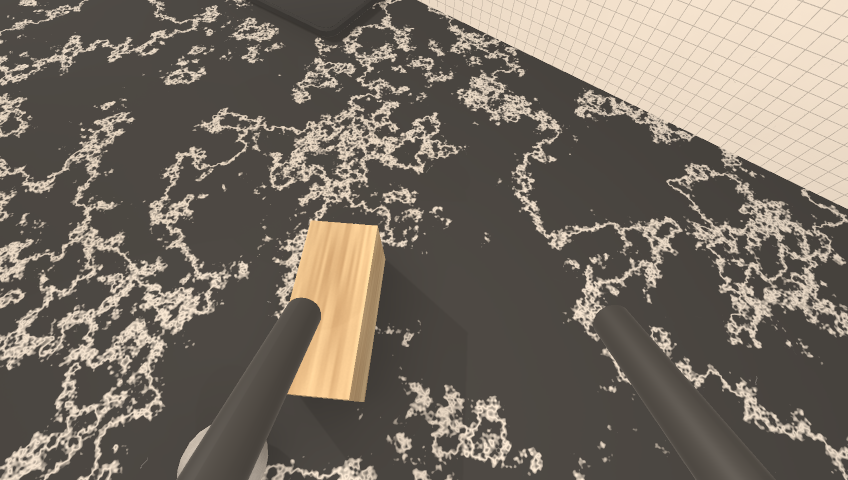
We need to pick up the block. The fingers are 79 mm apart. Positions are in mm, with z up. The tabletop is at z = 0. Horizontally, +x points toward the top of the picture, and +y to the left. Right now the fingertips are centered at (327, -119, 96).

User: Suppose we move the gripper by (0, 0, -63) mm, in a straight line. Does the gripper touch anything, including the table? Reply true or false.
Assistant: true

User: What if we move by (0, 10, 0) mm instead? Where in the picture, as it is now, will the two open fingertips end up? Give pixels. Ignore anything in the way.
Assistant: (286, 312) and (557, 318)
